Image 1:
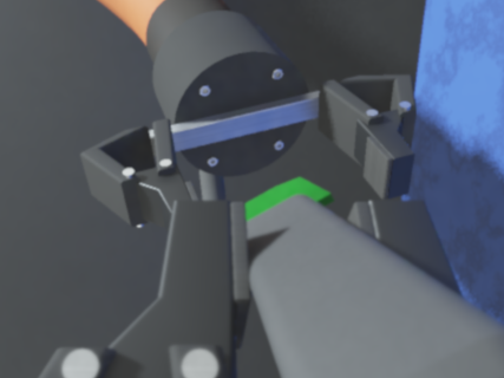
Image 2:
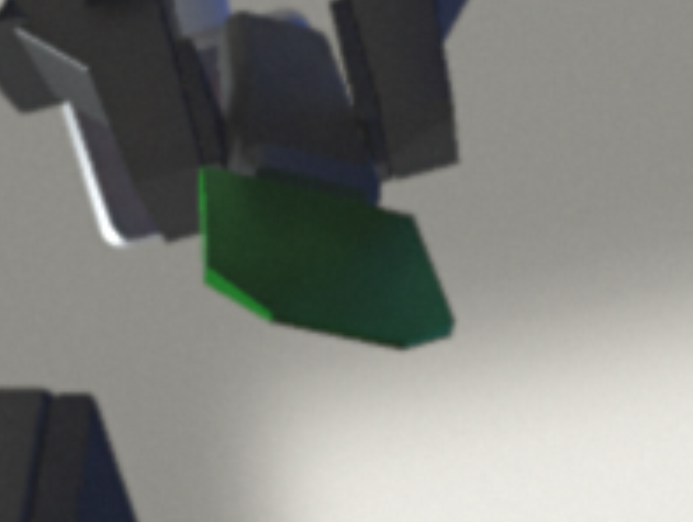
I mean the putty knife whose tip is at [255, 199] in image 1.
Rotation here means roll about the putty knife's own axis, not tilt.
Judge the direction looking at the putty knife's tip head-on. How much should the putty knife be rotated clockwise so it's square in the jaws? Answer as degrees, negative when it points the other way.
-29.6

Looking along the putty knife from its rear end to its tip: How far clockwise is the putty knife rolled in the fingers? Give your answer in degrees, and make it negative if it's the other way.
-29.6

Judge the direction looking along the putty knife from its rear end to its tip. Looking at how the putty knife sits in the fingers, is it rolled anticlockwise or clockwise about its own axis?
anticlockwise

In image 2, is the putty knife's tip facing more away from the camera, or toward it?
toward

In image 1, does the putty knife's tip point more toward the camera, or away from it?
away
